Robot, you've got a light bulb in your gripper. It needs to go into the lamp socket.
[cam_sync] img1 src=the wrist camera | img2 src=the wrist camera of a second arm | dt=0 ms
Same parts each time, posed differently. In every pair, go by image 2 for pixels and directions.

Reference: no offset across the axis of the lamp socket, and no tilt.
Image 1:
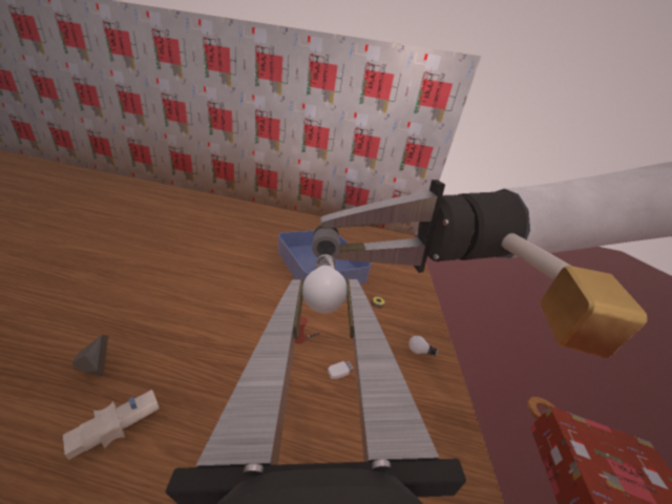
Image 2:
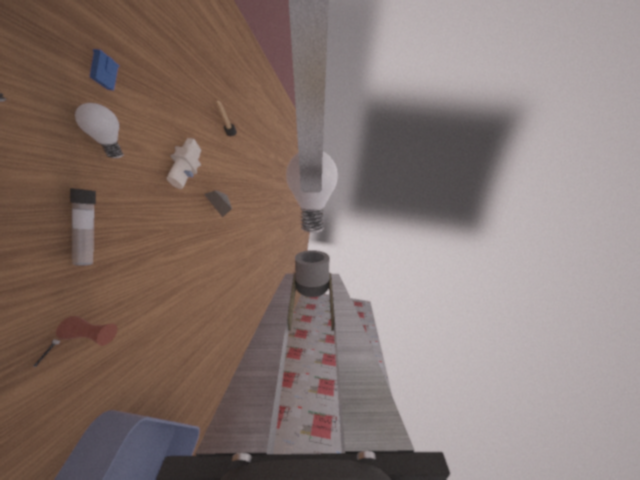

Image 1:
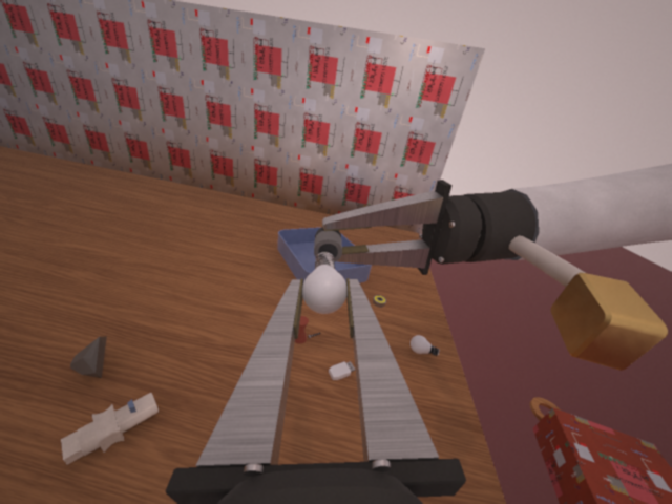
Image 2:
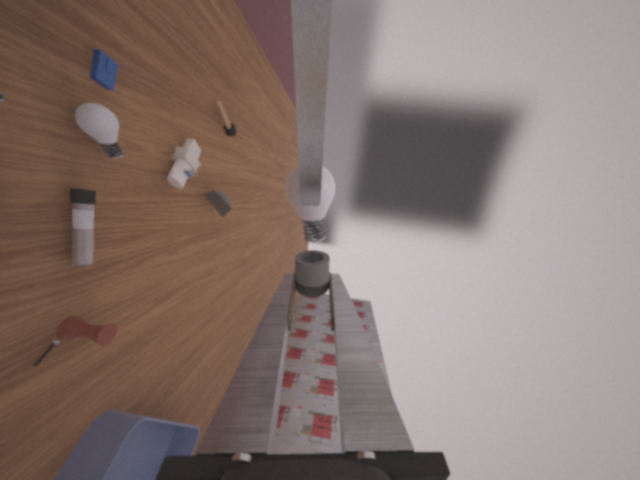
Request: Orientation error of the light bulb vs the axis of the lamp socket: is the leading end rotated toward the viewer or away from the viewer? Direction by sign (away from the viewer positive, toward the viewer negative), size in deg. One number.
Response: 1
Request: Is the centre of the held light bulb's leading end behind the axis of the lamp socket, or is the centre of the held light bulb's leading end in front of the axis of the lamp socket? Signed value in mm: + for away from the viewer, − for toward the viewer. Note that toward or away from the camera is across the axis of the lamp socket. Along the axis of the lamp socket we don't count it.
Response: 2.3

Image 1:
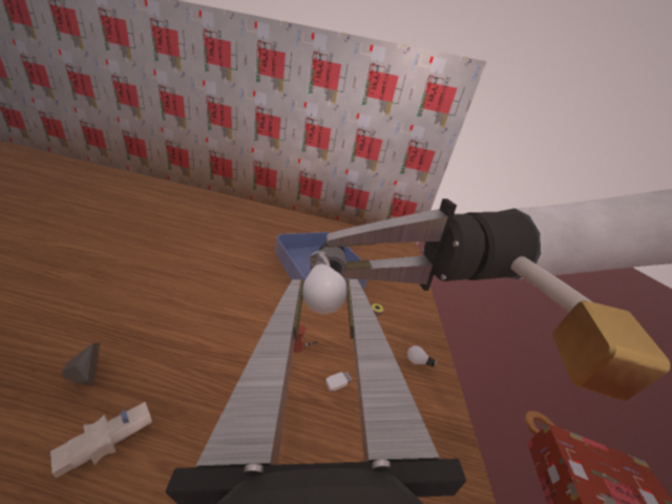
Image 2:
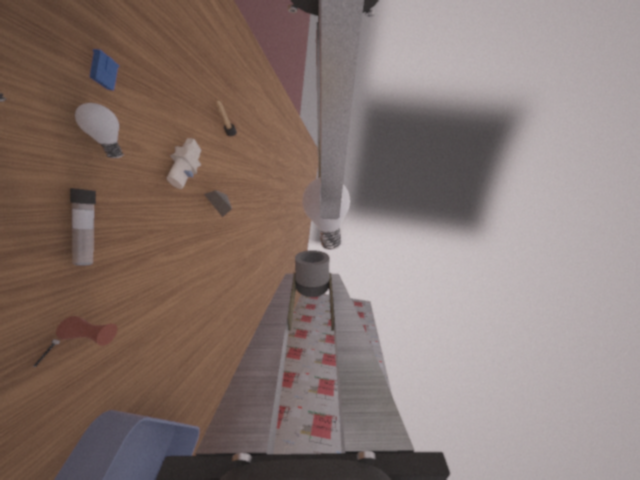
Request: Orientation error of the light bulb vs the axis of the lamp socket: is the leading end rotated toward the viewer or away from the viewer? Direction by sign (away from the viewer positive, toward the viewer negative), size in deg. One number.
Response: 10
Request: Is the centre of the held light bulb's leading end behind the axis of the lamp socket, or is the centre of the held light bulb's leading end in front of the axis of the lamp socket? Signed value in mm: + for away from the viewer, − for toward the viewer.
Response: 10.2

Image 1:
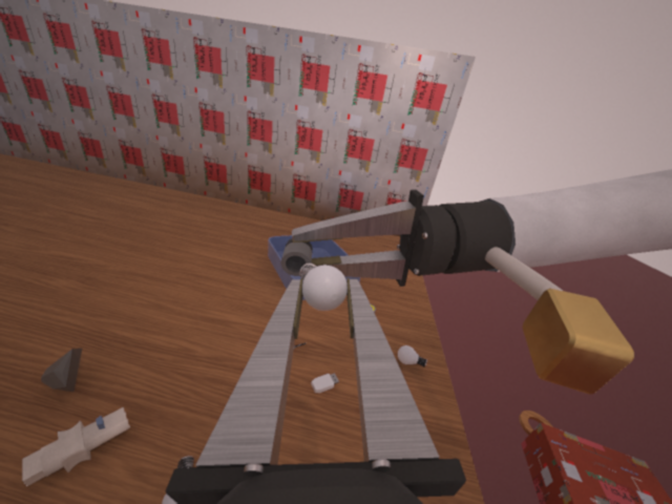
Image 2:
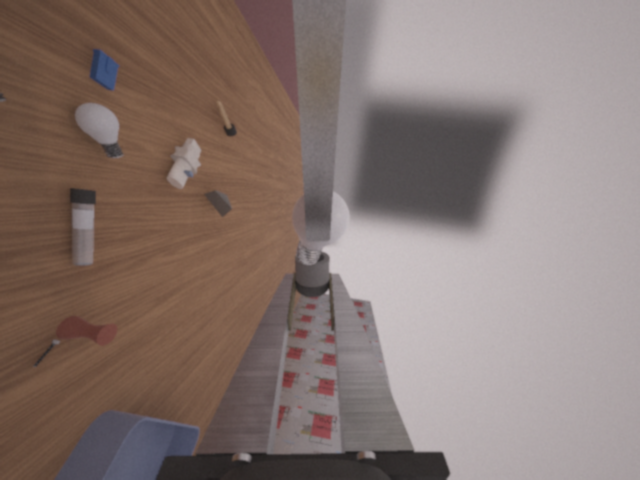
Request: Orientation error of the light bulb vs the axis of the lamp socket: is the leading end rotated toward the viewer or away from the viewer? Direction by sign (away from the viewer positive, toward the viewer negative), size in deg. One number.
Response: 26
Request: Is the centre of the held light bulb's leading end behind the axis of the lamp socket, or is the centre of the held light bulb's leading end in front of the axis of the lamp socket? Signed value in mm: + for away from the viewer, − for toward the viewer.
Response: -9.3

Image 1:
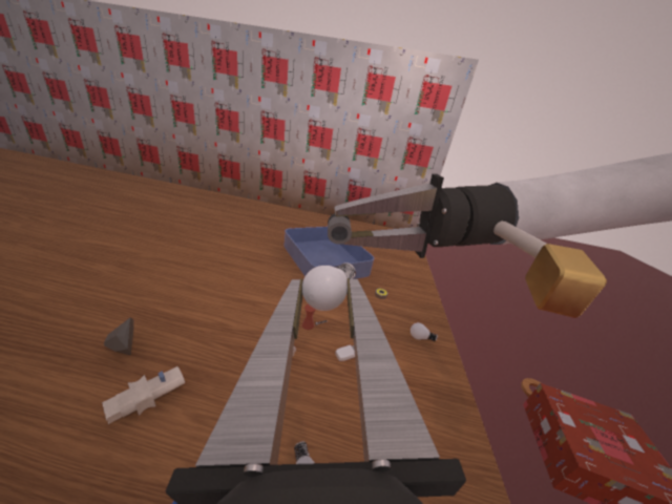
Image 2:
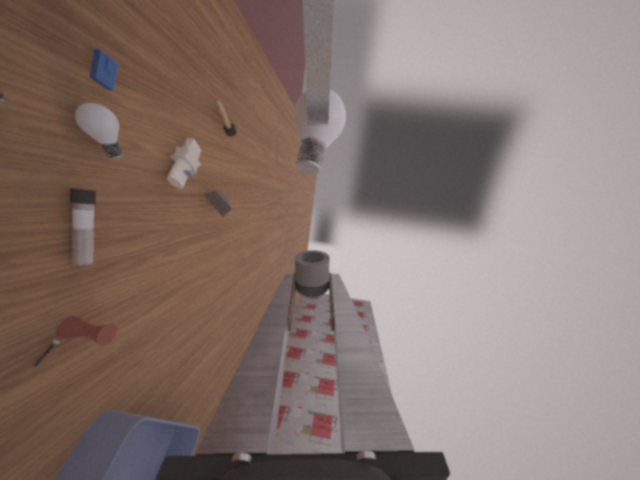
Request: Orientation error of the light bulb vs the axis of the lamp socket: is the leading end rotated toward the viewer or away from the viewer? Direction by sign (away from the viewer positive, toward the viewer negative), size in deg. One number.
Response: -32
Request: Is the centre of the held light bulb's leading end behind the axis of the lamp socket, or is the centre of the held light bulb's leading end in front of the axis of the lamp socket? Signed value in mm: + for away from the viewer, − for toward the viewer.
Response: -4.2
